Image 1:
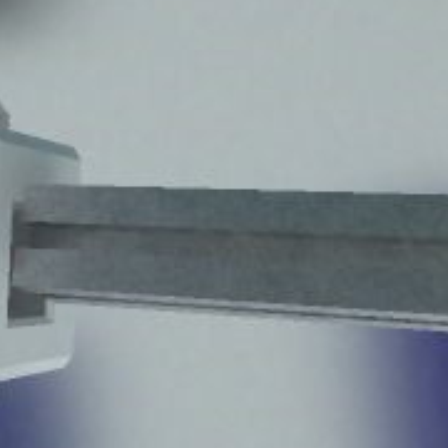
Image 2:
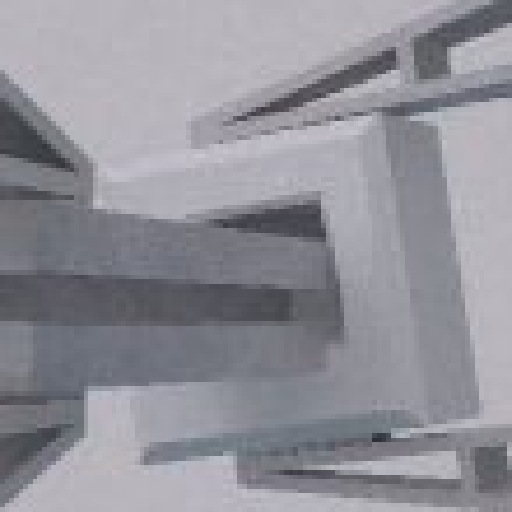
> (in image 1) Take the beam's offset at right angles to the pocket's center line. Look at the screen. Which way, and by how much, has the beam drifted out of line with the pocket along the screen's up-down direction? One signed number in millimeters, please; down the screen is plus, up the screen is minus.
-3 mm

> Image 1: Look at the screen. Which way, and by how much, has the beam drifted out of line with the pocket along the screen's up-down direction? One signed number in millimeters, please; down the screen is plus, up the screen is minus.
-3 mm

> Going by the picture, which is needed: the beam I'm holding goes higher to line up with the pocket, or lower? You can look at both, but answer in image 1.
lower

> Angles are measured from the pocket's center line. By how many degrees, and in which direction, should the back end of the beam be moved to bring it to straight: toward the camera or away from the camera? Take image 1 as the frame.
4°, away from the camera

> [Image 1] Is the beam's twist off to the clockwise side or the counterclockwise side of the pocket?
clockwise

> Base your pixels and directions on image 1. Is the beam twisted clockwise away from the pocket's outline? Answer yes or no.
Yes
